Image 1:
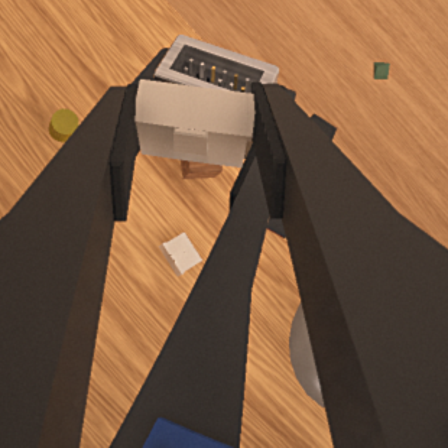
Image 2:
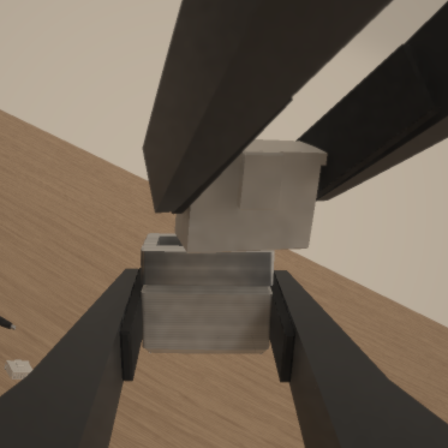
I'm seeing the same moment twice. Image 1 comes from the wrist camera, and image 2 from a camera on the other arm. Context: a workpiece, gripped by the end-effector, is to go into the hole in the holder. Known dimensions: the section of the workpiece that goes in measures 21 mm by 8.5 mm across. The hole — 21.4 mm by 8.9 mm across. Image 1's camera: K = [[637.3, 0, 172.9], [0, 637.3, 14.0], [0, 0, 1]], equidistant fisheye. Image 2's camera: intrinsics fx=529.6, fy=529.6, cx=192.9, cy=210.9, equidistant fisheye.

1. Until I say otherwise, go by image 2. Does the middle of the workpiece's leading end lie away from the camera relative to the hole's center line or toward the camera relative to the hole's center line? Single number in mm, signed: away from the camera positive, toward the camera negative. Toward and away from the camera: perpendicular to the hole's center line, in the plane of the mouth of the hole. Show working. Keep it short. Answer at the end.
Image 2: leading end at (241, 241), hole at (207, 241)
Image 1: leading end at (194, 143), hole at (216, 70)
Let g be the gap along the axis, d the offset away from image 2's camera, and s the offset to the right in image 2
s ≈ 6.4 mm
In image 2 it looks 0.0 mm out along the axis: 0.97 g + 0.24 d - 0.01 s = 0.0
In image 1 it looks -15.6 mm out along the axis: 0.63 g + 0.71 d - 0.31 s = -15.6
Solving: g = 6.2 mm, d = -24.6 mm
So: -24.6

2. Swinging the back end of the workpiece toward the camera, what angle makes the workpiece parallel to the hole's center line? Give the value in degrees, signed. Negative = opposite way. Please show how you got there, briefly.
If it were straight, the workpiece would be seen about 76° from end-on
It's seen about 69° from end-on
Its back end leans 76 - 69 = 7° toward the camera, so its leading end points away from the camera
So: -7

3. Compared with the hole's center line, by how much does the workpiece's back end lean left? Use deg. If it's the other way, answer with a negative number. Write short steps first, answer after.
Leading end at (241, 241)
10 mm back along its center line: (247, 184)
If it were straight, that would be at (242, 182)
The difference has a component of 4.5 px right
At about 6.14 px/mm, that's 4.5 / 6.14 = 0.7 mm
Its back end leans asin(0.7 / 10) = 4° that way, so its leading end points left
So: -4

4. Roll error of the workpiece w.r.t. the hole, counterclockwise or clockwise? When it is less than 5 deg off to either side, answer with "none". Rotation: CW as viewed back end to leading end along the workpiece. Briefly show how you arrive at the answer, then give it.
Across its leading end, its midline runs from (180, 243) to (297, 239)
Matched to the hole, that would run from (178, 237) to (302, 246)
So it's rolled about 16° counterclockwise
So: counterclockwise

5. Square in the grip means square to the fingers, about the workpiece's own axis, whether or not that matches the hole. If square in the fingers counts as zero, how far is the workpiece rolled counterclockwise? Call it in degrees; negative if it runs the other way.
-10

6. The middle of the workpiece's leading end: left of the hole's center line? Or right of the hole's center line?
right

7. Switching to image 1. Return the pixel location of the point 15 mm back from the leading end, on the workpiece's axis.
(194, 111)

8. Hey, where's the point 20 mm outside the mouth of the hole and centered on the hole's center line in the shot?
(219, 11)

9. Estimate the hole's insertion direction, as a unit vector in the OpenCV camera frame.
[0.02, 0.70, 0.71]

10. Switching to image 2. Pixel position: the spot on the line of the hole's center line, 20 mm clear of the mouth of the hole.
(208, 148)

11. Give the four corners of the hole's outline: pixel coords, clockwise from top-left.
(159, 235), (254, 237), (258, 246), (156, 245)

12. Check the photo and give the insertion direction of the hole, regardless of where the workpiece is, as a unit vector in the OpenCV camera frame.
[-0.01, 0.98, 0.18]

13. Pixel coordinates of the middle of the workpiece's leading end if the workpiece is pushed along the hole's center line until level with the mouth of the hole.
(240, 276)

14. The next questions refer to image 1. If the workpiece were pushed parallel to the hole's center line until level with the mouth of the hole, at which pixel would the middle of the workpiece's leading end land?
(194, 158)

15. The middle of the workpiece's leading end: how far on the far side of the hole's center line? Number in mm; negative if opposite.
-25.0

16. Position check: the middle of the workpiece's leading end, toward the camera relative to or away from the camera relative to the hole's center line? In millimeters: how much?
toward, 25.0 mm

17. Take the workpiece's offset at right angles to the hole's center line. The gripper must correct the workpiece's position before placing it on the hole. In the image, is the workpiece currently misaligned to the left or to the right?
To the left
